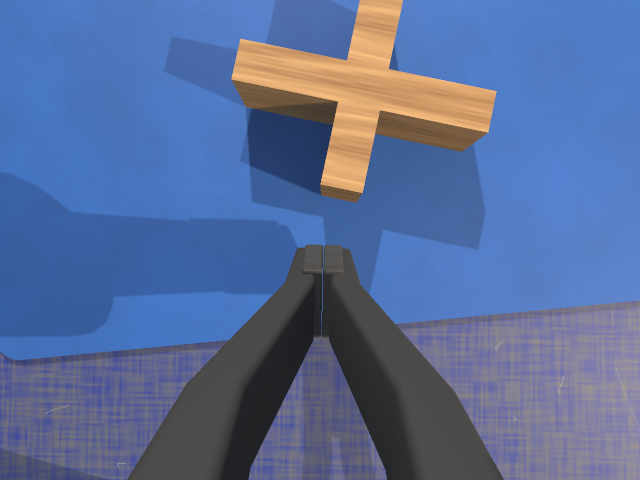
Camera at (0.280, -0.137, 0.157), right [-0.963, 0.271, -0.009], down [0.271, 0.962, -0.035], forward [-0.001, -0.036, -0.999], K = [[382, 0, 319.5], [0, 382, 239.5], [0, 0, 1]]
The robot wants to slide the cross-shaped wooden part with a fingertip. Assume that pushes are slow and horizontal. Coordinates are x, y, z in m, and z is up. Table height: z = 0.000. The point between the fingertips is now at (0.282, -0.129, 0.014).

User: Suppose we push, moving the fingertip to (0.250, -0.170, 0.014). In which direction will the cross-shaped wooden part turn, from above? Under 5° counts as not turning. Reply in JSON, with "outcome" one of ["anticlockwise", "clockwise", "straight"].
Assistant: {"outcome": "anticlockwise"}

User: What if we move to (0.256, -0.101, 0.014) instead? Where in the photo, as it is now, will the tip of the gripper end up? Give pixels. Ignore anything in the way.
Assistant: (410, 330)

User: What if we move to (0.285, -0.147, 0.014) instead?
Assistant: (302, 233)
